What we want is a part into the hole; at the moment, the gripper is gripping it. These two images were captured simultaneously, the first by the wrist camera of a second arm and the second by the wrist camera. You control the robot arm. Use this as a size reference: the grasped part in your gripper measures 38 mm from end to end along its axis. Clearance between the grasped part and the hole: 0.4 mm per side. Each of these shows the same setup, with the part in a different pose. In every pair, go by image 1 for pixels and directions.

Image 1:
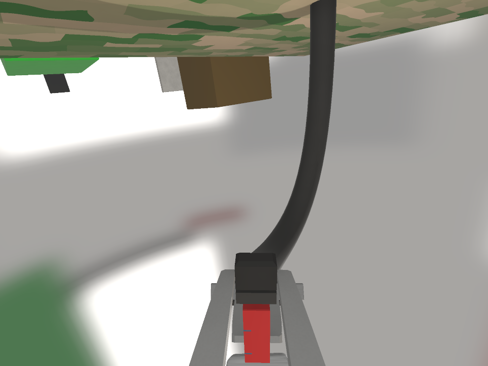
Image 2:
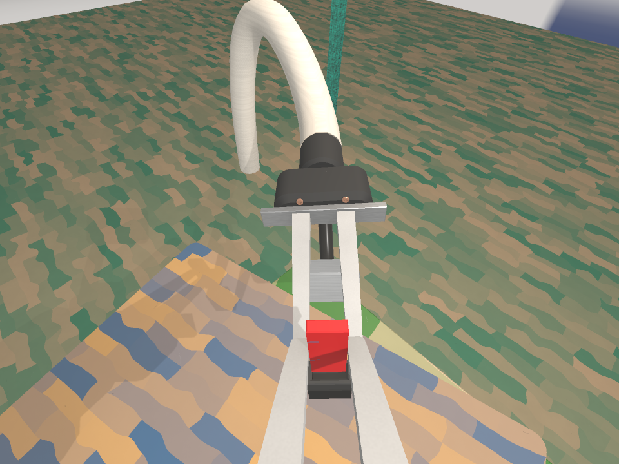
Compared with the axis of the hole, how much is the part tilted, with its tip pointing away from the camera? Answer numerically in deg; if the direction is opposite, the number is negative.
0
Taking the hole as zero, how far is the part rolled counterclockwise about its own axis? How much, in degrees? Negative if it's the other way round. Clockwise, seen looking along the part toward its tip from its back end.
0
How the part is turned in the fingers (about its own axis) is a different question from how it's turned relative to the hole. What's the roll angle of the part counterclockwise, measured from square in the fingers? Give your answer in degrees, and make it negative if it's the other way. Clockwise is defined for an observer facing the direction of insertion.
0
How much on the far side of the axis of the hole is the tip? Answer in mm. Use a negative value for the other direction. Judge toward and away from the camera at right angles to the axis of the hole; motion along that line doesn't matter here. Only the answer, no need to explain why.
0.0
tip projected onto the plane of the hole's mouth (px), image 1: [256, 296]

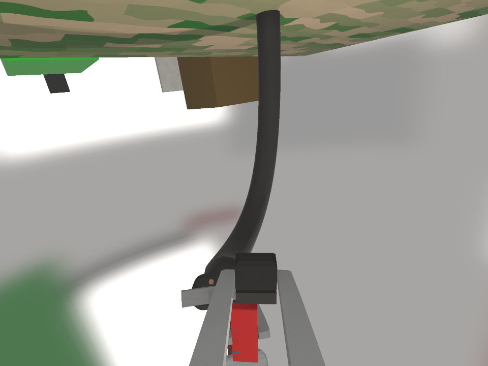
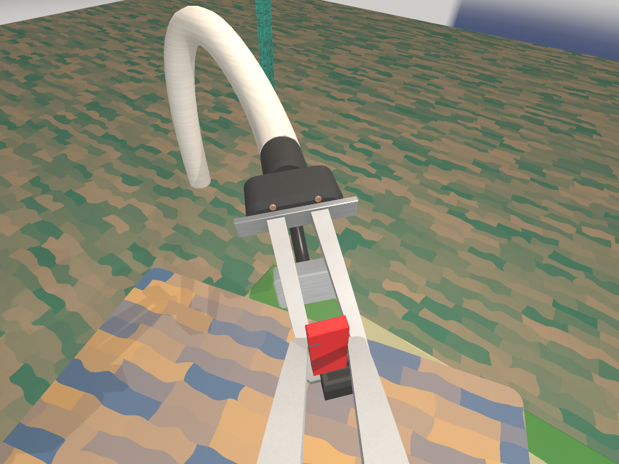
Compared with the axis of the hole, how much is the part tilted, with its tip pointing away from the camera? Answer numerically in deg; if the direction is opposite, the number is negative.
0
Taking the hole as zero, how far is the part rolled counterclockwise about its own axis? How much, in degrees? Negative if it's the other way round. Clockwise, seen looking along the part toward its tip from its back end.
2
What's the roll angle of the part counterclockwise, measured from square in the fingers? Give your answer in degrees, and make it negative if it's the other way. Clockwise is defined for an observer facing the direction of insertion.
14
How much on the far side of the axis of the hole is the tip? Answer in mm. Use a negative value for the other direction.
-0.2
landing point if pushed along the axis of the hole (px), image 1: [243, 297]

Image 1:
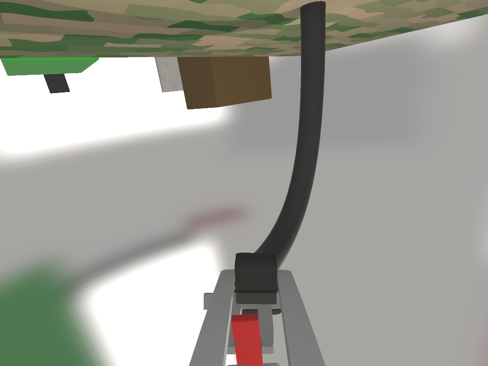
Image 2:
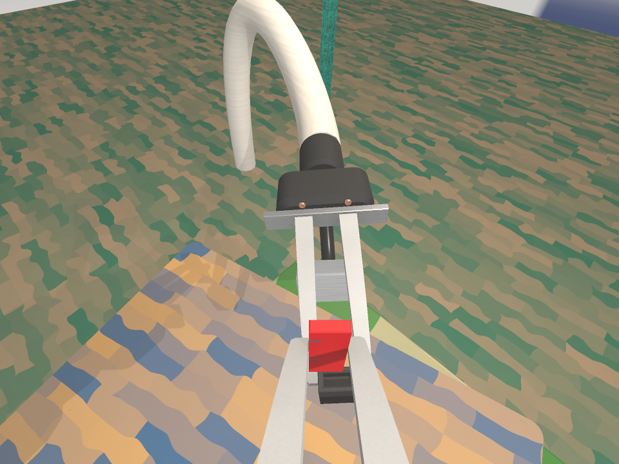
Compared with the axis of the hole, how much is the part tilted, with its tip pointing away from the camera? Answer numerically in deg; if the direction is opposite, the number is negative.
2
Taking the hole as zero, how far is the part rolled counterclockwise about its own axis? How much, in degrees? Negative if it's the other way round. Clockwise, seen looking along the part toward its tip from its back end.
-1
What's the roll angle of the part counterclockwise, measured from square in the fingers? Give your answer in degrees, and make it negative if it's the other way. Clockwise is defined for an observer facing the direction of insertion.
0
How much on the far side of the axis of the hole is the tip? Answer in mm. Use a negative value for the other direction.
-1.6
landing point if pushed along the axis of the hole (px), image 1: [244, 299]
